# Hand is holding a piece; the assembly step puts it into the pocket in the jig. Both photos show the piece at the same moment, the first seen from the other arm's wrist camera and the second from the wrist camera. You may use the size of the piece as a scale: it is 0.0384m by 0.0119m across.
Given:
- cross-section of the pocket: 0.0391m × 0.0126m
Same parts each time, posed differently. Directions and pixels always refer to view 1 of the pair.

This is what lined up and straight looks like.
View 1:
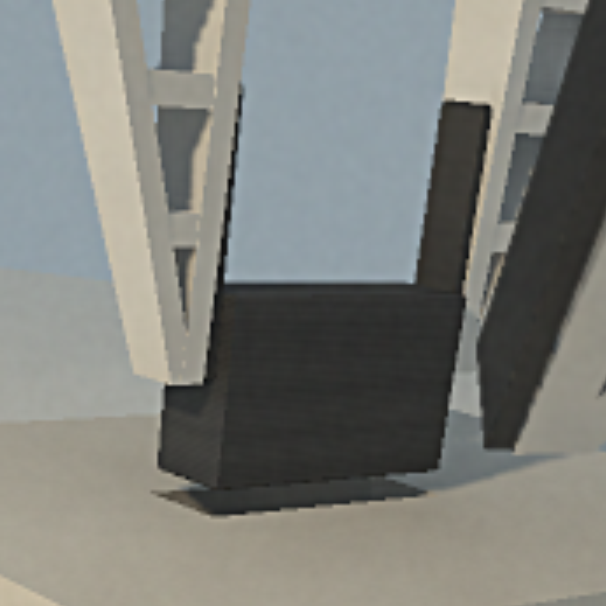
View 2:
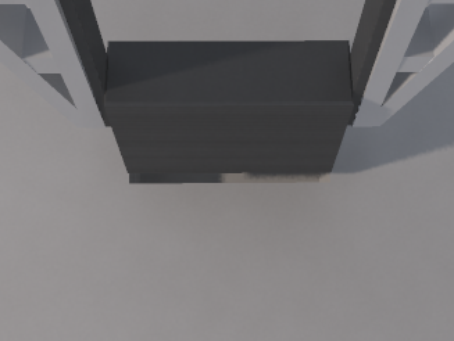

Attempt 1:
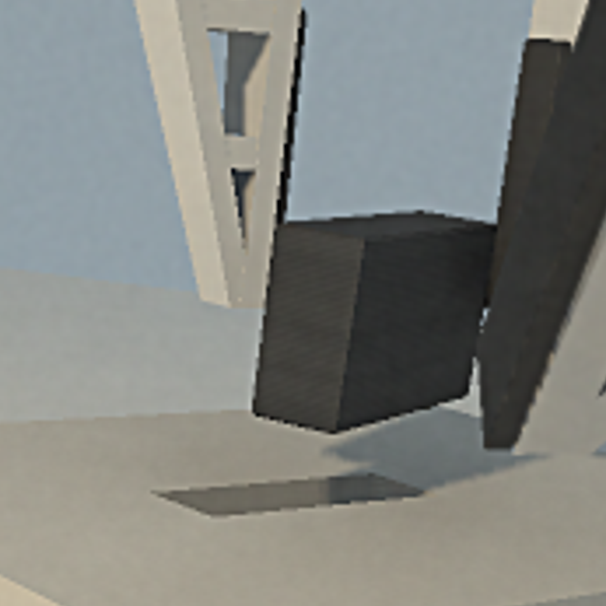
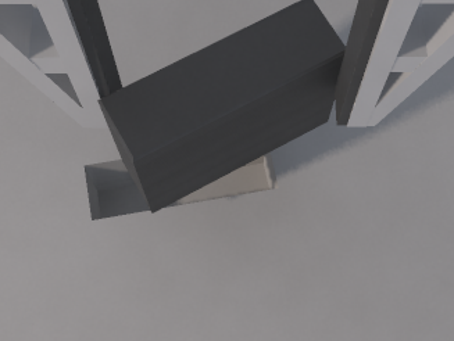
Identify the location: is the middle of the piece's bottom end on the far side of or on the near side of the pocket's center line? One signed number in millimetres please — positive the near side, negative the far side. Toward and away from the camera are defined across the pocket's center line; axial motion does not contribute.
-6.9
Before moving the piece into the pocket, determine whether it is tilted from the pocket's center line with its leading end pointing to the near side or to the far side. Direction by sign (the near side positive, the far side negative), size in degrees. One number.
-2
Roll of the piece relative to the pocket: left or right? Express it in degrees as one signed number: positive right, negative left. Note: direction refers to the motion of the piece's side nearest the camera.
19
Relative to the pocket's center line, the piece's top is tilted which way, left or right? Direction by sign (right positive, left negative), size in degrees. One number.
1

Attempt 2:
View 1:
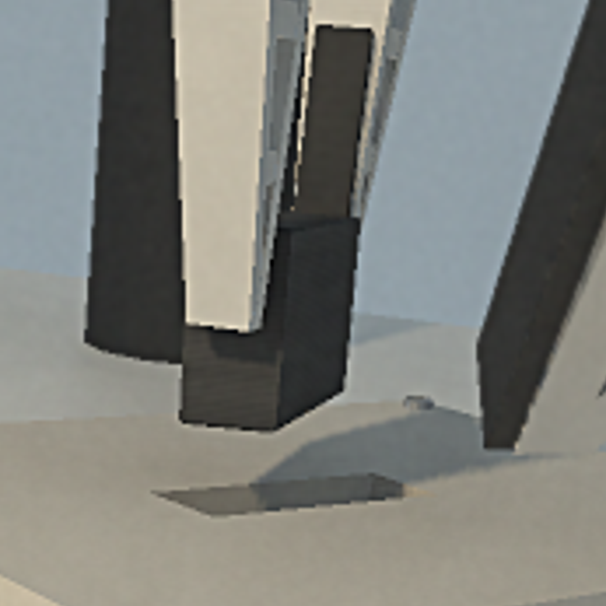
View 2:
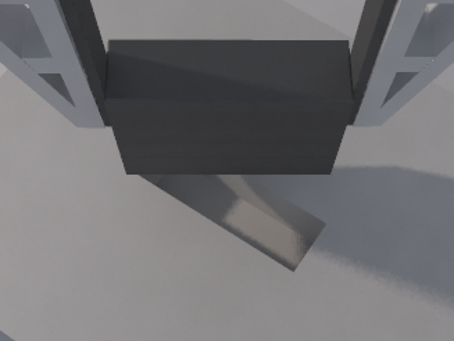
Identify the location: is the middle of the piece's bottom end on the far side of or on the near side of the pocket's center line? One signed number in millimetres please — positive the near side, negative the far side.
-1.2
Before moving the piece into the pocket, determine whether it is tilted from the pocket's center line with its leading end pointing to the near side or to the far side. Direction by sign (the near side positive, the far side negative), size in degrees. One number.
1
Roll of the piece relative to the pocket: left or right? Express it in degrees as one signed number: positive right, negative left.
35
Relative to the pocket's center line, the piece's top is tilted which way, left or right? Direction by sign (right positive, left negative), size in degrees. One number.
-2

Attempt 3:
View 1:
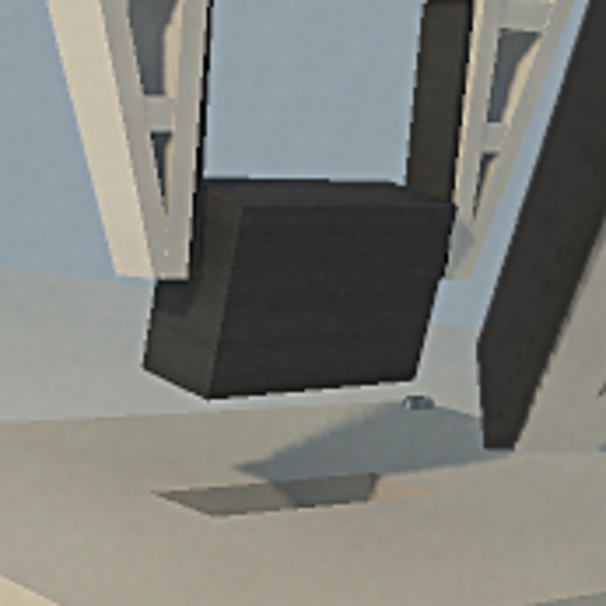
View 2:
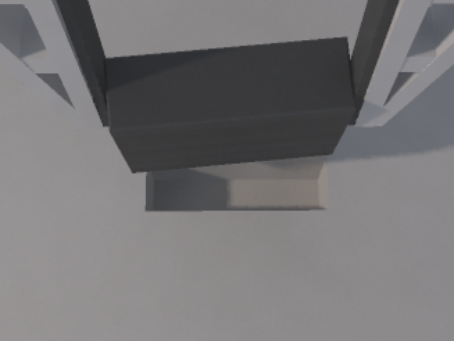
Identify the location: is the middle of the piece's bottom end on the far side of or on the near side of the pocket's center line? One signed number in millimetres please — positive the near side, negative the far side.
-1.8
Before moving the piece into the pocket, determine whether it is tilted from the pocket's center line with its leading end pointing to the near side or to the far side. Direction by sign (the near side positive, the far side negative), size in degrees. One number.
-5
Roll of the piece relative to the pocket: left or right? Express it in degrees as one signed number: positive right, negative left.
5
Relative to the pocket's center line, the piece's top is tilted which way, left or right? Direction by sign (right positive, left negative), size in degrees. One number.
5

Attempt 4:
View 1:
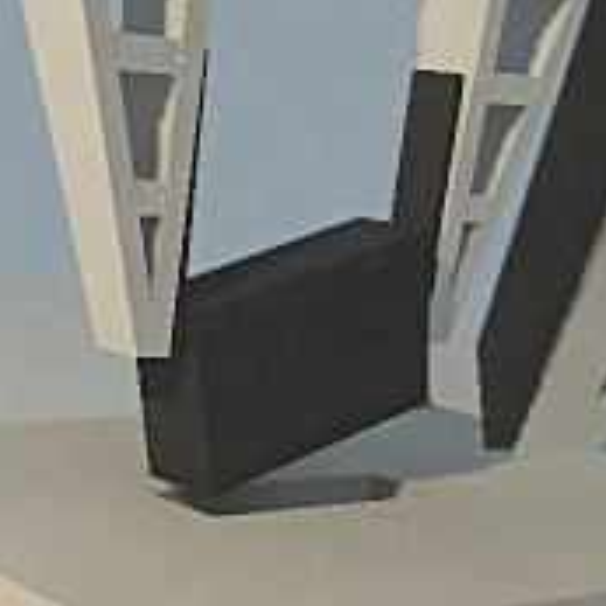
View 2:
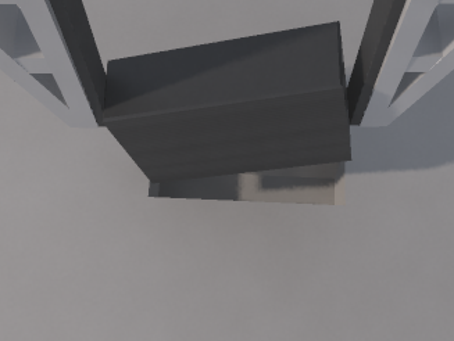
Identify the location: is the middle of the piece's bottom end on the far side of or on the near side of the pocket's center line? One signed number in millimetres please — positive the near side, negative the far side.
-1.5
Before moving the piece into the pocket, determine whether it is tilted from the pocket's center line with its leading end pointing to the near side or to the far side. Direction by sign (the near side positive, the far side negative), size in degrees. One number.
-10
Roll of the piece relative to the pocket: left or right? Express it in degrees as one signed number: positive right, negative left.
2
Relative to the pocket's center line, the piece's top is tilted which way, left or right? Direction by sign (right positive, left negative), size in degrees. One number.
-10
